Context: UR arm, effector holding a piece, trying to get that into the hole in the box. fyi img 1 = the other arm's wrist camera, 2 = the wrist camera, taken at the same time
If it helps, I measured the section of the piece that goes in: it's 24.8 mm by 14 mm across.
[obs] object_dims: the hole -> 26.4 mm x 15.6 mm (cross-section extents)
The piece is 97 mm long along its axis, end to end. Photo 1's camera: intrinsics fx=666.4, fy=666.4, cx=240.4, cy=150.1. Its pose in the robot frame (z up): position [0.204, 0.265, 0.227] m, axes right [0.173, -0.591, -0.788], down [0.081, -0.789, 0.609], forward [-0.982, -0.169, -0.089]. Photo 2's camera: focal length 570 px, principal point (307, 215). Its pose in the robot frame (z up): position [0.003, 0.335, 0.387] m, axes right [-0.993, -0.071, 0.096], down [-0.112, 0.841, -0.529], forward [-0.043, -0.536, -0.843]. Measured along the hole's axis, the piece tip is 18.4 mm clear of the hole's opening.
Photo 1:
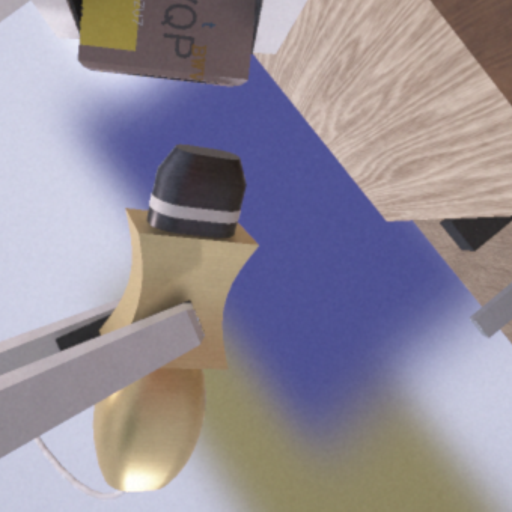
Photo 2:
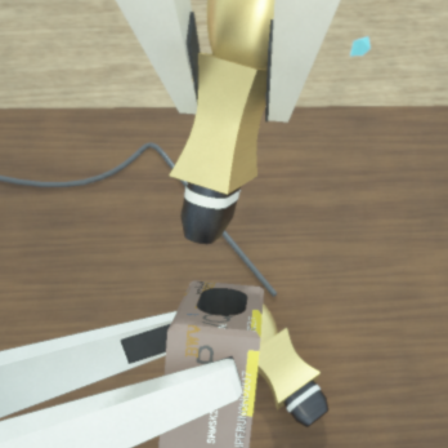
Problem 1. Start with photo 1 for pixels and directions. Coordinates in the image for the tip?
(208, 151)
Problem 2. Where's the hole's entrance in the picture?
(170, 78)
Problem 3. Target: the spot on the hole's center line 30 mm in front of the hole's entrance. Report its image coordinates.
(159, 186)
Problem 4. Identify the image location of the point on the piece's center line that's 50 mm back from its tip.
(169, 323)
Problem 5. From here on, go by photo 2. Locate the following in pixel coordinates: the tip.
(203, 234)
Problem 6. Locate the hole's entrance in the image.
(223, 300)
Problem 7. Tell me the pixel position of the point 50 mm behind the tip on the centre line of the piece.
(236, 88)
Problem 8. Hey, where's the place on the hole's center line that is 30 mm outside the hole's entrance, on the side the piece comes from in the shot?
(231, 210)
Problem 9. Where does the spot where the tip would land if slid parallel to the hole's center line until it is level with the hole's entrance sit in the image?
(199, 287)
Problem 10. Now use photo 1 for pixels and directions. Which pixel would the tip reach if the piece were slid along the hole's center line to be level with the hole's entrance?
(215, 82)
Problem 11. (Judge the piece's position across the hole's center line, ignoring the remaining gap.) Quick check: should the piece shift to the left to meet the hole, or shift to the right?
It should shift to the left.
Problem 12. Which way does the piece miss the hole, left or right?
right
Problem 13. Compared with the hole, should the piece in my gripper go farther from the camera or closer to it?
It should go farther from the camera.
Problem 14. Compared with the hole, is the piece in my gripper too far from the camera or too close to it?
It's too close to the camera.
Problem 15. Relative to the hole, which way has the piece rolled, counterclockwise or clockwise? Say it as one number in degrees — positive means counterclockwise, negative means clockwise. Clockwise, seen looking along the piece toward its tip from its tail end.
-13.2
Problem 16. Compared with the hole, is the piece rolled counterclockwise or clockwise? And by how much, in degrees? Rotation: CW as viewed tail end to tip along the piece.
Clockwise, 13.2°
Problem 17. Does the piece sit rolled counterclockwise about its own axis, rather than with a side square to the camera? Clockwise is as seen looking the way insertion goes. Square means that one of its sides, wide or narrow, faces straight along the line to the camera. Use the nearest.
No
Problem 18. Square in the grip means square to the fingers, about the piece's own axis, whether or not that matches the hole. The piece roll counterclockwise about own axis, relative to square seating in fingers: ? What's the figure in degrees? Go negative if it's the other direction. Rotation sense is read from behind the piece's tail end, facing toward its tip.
-13.9
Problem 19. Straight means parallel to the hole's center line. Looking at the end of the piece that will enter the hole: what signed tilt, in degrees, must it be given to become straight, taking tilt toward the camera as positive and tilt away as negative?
-7.6°
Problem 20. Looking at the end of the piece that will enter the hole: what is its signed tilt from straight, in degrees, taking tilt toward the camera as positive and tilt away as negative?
7.6°
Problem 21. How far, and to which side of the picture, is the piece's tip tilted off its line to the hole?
6.5° to the right
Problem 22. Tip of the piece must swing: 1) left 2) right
1
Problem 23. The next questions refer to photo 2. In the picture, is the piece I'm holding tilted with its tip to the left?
Yes
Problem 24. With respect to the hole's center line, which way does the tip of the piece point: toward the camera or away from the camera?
Away
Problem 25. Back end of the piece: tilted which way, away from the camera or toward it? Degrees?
Toward the camera, 6.6°
